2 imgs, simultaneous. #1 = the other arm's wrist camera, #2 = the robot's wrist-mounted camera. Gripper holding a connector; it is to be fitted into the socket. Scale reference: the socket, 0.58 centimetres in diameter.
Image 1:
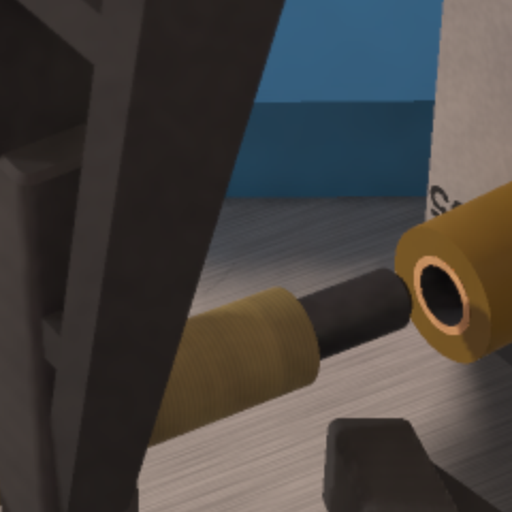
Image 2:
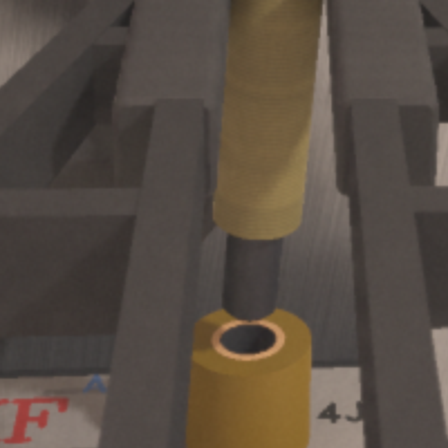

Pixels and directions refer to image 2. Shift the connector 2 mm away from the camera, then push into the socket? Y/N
No. Tilt the connector's back end 4.2 deg left and 2.5 deg away from the camera, pivoting on its leading end. Then make that move, and guide it straight in.
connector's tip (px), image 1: (399, 295)
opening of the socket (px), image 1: (441, 295)
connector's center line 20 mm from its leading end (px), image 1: (197, 371)
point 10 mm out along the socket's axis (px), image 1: (351, 340)
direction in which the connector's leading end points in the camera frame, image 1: [0.85, -0.34, 0.40]
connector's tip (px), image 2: (248, 310)
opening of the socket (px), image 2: (248, 339)
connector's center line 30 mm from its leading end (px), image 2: (272, 40)
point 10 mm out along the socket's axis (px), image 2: (248, 253)
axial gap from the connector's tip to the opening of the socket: 5 mm
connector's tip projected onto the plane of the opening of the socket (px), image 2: (248, 352)
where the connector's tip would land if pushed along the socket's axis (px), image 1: (443, 273)
